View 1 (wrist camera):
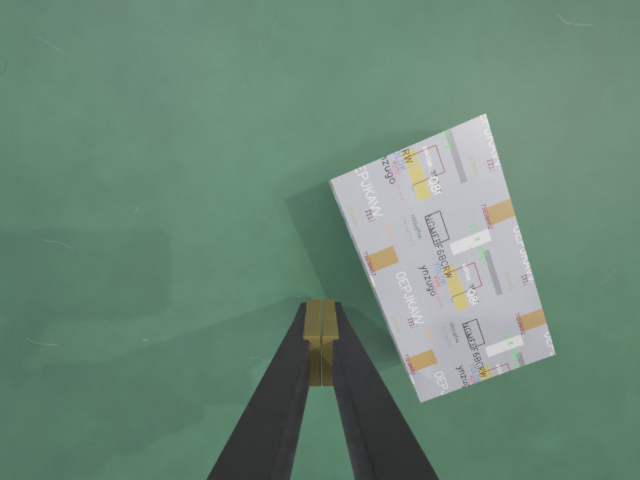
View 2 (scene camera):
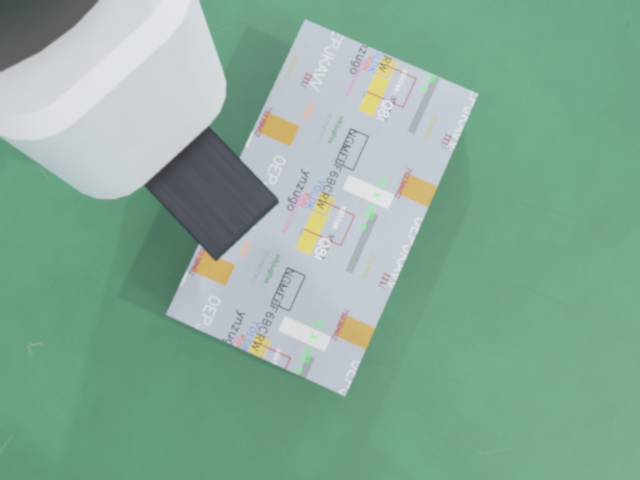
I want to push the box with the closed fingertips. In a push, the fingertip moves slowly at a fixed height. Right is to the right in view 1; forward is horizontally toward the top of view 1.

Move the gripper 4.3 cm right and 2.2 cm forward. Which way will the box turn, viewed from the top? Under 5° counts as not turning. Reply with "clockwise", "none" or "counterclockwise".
none
